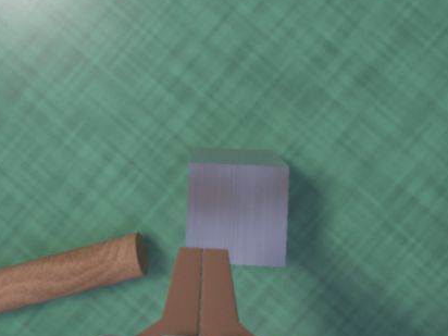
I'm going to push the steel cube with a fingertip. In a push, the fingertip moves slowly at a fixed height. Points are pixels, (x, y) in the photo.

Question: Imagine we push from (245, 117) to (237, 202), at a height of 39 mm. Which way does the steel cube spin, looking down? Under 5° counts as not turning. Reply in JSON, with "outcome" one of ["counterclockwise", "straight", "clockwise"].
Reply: {"outcome": "straight"}
